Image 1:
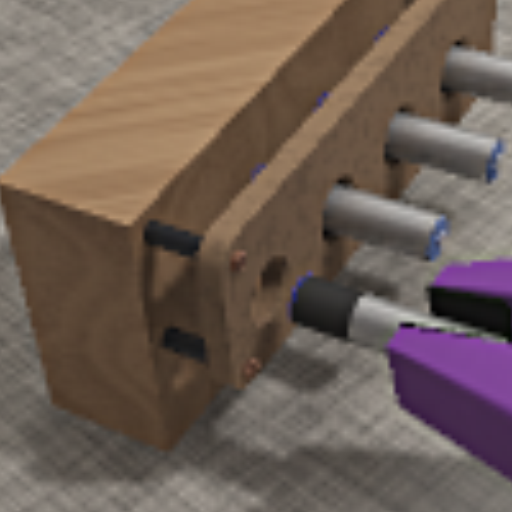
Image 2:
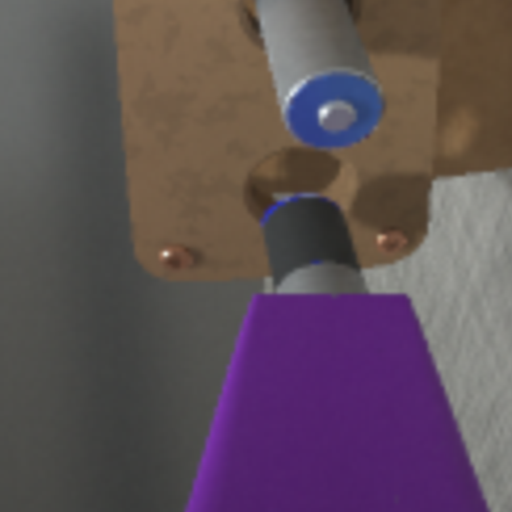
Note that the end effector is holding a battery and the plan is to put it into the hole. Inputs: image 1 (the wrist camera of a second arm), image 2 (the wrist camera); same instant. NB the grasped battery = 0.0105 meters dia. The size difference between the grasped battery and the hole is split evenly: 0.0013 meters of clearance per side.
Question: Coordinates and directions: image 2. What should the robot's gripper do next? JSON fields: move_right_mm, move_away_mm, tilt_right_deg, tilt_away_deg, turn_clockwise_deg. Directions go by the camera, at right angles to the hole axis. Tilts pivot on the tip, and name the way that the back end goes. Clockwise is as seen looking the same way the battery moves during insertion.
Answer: {"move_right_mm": 0.7, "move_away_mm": 0.1, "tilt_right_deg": 0, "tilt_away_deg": 0, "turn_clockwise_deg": 0}
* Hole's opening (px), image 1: [270, 291]
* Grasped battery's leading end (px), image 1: [300, 298]
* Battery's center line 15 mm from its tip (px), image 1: [365, 320]
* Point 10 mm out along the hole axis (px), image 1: [312, 305]
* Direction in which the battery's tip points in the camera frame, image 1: [-0.84, -0.33, 0.43]
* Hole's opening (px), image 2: [300, 190]
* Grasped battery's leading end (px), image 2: [303, 223]
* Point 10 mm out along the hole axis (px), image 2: [312, 235]
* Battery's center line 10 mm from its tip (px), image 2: [316, 272]
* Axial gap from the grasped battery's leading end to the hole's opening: 7.2 mm
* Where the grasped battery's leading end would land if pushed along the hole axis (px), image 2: [295, 190]
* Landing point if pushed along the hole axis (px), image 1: [270, 288]
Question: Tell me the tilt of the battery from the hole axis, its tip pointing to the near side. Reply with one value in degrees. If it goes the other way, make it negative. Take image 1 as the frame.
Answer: 0
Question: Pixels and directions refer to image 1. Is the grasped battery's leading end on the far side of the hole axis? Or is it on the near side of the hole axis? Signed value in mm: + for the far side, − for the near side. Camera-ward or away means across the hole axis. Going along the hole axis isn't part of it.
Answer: -0.6
